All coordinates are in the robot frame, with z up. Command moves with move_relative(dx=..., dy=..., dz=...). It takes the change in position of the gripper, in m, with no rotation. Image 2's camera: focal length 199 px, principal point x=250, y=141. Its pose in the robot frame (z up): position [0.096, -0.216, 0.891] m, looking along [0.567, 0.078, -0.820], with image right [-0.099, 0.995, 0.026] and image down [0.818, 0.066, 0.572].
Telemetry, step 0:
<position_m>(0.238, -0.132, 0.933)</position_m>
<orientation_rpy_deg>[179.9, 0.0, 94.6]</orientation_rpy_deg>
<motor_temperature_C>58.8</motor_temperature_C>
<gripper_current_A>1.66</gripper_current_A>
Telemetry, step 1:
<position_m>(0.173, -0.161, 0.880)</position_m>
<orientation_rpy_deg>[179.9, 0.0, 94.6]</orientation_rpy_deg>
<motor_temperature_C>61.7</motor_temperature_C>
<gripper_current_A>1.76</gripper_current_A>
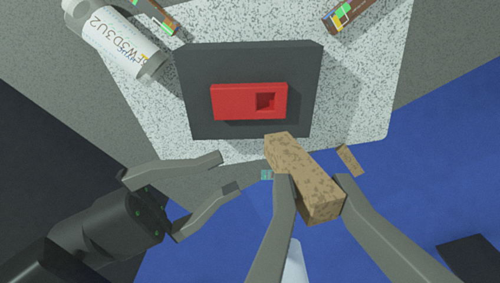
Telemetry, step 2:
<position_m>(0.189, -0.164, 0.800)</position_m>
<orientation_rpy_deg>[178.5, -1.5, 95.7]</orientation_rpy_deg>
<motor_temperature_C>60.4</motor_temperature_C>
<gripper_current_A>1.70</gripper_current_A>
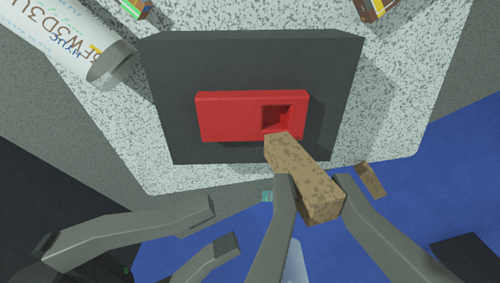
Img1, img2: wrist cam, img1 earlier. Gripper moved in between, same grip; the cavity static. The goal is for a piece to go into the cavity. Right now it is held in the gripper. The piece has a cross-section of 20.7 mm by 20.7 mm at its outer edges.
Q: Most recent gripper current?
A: 1.70 A
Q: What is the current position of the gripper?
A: (0.189, -0.164, 0.800)
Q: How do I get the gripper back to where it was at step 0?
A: move_relative(dx=0.049, dy=0.032, dz=0.133)
